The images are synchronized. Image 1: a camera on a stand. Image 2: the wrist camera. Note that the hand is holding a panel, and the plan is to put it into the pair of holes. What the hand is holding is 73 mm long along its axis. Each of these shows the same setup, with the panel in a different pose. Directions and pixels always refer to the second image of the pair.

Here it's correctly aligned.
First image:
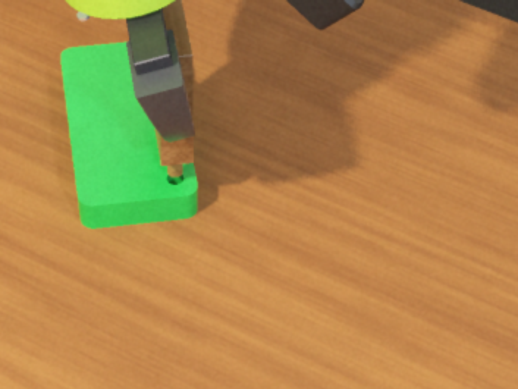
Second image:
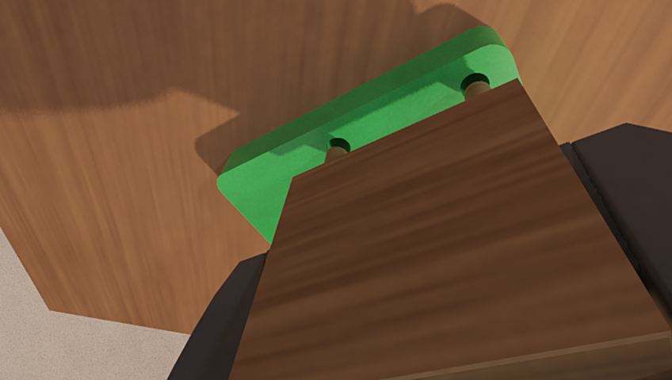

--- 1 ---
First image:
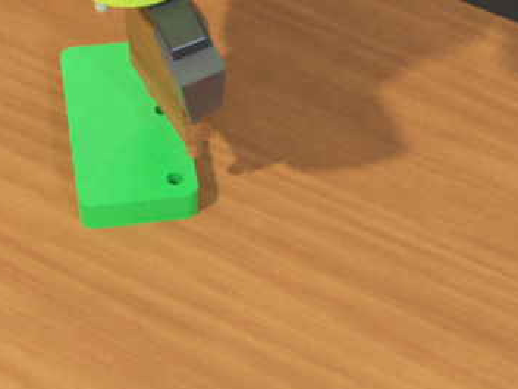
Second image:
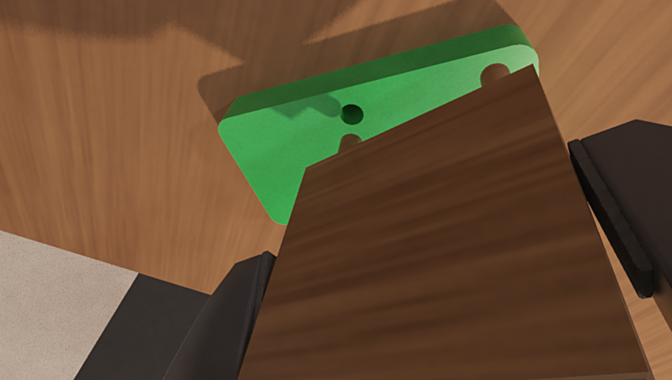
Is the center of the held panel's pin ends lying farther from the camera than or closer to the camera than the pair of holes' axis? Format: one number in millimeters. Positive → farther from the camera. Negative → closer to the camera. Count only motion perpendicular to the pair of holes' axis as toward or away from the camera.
-2.5
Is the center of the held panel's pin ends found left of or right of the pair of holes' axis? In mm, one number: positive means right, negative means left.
-1.2
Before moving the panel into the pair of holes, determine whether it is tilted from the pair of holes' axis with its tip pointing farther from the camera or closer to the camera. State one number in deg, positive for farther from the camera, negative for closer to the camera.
-3
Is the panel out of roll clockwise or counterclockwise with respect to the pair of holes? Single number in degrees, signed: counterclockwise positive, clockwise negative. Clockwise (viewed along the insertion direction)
17
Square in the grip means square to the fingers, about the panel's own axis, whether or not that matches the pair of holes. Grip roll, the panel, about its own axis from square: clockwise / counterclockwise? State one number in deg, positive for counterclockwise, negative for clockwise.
4

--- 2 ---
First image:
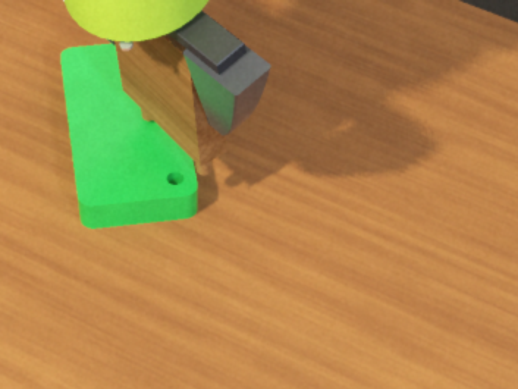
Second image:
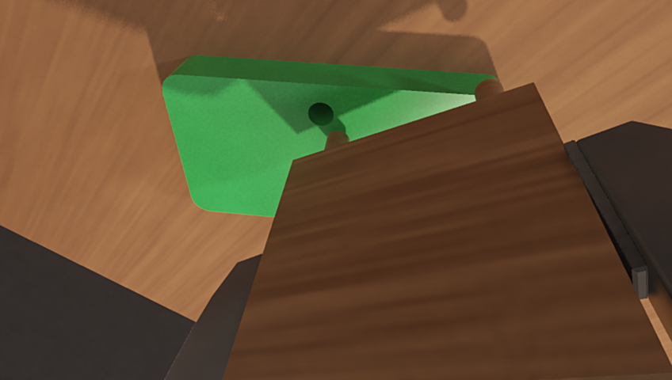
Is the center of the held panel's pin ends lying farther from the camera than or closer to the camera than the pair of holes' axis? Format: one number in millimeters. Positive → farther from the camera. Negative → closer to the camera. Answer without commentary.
-2.4
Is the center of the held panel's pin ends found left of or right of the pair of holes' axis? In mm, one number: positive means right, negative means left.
3.5
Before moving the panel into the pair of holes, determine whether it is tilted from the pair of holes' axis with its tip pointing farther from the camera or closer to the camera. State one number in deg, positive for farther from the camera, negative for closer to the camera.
-4
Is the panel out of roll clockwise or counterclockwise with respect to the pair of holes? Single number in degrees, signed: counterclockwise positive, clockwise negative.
27
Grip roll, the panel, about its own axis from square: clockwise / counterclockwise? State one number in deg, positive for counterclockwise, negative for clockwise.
-5
